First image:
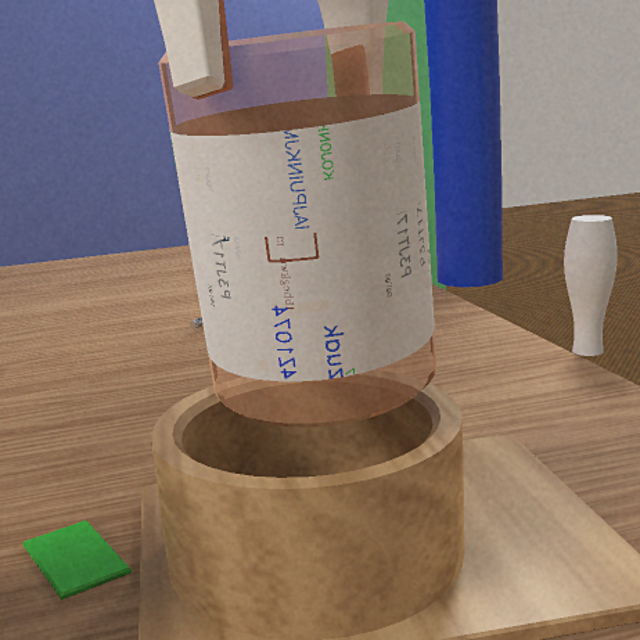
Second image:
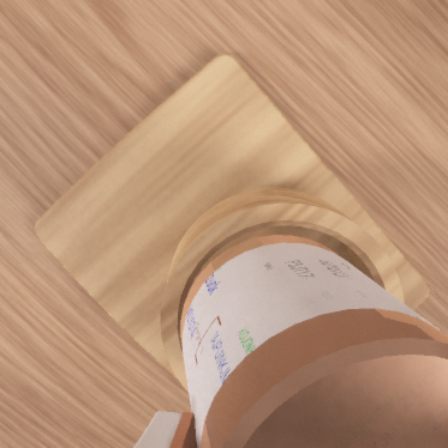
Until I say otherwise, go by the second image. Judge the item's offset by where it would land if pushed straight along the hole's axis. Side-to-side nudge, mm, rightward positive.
2.9 mm
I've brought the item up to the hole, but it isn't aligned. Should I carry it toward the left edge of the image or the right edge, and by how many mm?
The right edge, 2.9 mm
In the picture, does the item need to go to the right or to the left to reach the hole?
It needs to go to the right.
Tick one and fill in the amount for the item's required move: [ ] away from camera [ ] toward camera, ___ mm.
Away from camera, 5.0 mm
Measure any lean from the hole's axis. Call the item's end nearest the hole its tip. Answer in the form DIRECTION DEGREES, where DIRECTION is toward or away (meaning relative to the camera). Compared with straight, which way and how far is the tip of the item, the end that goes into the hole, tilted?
toward 2
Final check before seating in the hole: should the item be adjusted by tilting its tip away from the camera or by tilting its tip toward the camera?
It should be adjusted by tilting its tip 2° away from the camera.
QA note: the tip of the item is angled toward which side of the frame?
Left
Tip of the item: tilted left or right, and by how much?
Left by 5°
